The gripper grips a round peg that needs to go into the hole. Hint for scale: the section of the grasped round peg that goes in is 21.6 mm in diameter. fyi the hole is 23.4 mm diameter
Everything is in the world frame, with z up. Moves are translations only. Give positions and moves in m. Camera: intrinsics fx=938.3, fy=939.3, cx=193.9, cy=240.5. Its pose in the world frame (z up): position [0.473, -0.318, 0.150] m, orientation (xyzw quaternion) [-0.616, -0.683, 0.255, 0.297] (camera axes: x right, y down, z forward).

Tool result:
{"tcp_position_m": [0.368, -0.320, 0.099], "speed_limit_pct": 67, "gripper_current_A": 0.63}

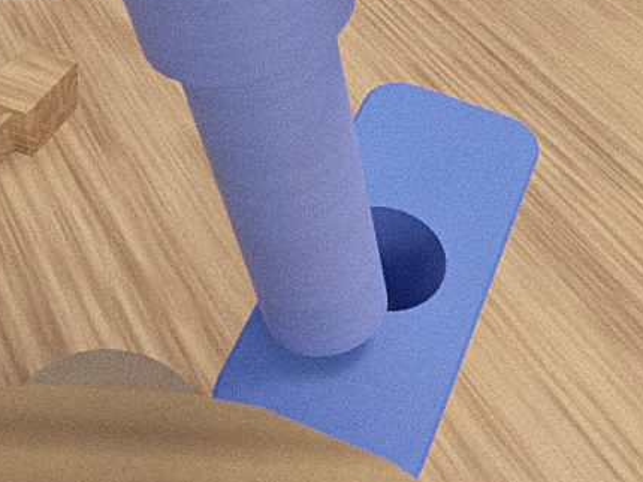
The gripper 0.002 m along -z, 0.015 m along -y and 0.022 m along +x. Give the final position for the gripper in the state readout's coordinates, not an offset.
[0.390, -0.335, 0.097]
